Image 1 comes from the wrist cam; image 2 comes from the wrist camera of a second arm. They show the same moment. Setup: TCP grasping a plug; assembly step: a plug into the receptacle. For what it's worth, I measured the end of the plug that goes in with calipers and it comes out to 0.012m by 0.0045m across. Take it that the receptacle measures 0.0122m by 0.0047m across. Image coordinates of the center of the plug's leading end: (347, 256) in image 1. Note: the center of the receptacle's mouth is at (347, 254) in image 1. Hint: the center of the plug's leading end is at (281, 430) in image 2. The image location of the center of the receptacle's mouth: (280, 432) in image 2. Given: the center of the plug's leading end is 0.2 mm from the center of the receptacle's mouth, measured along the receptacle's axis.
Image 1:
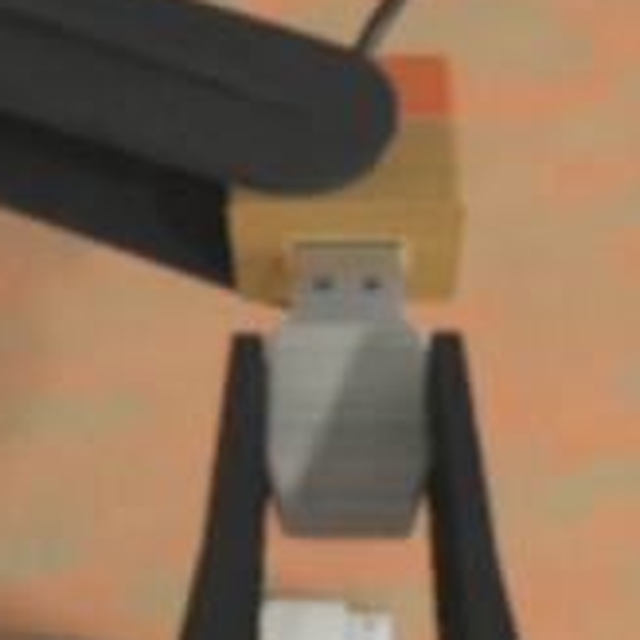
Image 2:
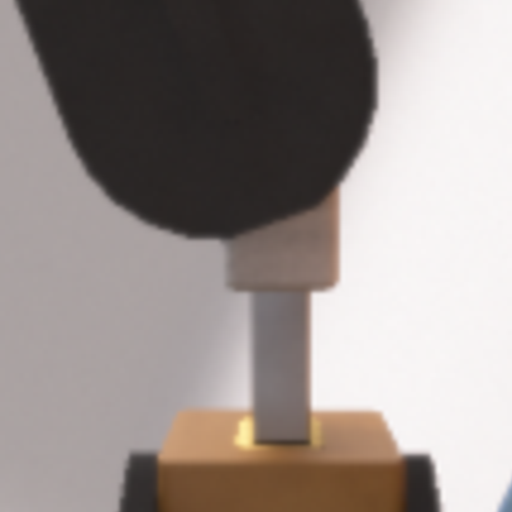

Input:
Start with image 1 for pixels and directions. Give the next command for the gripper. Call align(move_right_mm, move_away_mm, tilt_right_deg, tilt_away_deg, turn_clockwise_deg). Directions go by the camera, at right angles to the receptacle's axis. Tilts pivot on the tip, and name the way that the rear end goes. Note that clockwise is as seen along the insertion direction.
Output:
align(0.0, -0.1, 0, 0, 0)
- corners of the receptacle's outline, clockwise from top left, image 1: (292, 242), (401, 241), (400, 267), (294, 267)
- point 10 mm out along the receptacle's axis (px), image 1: (347, 327)
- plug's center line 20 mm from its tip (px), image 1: (347, 407)
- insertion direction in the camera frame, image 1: [0.00, -0.84, 0.55]
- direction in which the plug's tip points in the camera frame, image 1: [0.00, -0.84, 0.55]
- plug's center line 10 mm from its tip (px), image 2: (281, 308)
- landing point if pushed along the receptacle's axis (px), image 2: (281, 432)
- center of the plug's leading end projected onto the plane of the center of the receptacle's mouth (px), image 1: (347, 255)
